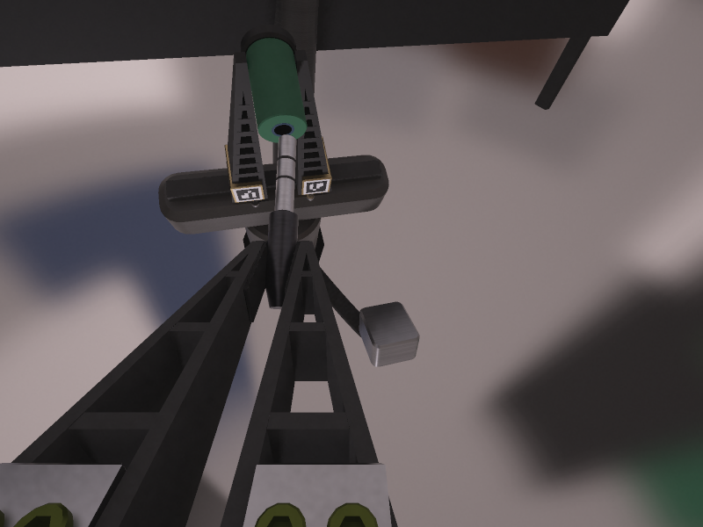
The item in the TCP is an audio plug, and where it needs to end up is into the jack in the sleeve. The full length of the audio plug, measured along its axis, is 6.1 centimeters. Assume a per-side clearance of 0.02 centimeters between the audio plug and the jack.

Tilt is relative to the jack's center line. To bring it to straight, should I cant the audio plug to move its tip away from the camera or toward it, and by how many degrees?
Tip toward the camera, 5°
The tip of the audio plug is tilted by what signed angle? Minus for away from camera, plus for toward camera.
-5°
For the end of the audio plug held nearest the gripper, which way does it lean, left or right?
left
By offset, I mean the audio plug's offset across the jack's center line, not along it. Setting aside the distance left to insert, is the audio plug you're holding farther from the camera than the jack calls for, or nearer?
Nearer
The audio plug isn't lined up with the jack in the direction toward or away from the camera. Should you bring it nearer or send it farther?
Farther
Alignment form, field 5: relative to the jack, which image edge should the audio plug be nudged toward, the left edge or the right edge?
Left edge
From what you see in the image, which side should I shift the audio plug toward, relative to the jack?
The left
